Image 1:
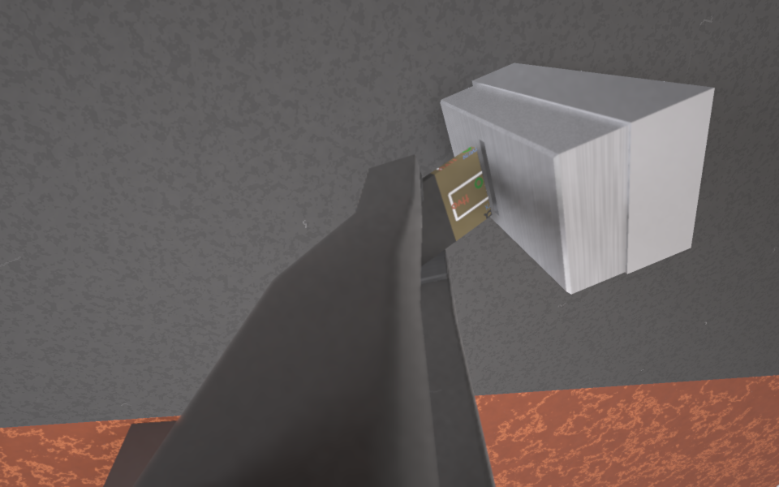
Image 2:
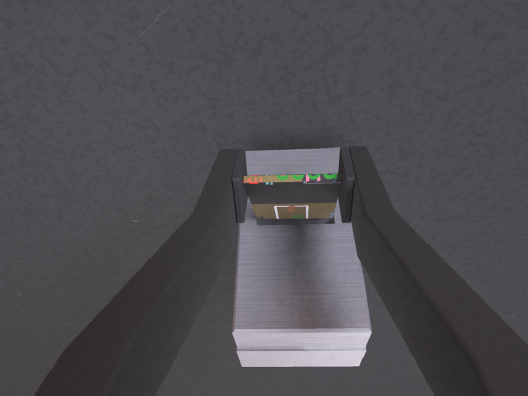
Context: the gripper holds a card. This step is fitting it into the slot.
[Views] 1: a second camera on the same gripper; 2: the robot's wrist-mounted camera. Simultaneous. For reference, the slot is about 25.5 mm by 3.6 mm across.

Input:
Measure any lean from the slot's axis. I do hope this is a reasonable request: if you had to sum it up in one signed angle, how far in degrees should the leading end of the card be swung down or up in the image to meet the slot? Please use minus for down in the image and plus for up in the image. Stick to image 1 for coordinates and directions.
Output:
-11°

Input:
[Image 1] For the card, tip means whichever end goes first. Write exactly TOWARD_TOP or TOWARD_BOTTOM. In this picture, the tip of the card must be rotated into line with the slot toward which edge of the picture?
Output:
TOWARD_BOTTOM

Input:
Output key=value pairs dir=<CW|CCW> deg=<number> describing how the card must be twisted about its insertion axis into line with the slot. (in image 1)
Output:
dir=CCW deg=2

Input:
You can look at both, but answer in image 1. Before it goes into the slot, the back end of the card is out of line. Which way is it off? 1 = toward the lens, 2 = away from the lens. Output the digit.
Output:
1

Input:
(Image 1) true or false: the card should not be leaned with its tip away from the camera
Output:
true
